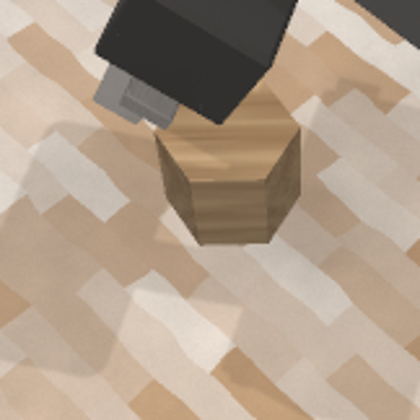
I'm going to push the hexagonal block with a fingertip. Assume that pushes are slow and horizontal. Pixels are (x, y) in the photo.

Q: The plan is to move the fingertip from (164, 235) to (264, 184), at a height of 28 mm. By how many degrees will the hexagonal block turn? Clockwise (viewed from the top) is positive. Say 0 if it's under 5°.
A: -31

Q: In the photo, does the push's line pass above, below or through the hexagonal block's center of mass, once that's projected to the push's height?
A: Below it

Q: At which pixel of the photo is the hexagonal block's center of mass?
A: (230, 163)

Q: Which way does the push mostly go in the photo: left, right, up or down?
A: right
